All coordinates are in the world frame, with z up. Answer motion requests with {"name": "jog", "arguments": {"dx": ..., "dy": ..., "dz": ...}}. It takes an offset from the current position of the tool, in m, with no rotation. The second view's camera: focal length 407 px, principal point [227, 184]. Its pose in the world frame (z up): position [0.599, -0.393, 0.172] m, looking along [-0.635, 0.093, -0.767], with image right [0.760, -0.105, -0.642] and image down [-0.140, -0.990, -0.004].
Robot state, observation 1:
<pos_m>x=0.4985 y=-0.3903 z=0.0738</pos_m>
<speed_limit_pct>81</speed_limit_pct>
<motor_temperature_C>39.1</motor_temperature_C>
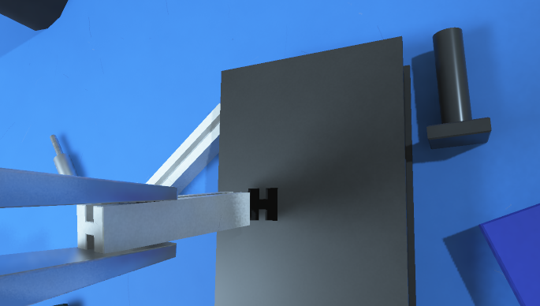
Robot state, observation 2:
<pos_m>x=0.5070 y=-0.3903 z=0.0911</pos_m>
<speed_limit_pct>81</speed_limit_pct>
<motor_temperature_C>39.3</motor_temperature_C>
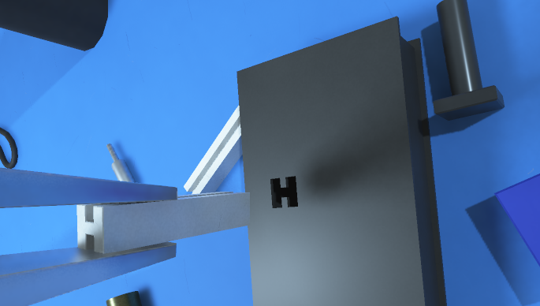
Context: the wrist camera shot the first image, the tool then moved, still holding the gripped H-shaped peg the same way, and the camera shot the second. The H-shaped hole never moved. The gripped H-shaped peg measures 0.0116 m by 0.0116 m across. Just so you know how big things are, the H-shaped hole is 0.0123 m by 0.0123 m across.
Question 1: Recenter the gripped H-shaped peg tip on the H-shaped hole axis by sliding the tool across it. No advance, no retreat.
{"name": "jog", "arguments": {"dx": 0.0043, "dy": 0.0048, "dz": 0.0000}}
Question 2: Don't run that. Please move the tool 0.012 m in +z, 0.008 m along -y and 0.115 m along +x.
{"name": "jog", "arguments": {"dx": 0.1150, "dy": -0.0080, "dz": 0.0120}}
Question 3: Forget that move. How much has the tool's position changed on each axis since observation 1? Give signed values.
x=0.0085 y=0.0000 z=0.0173
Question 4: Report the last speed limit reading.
81%
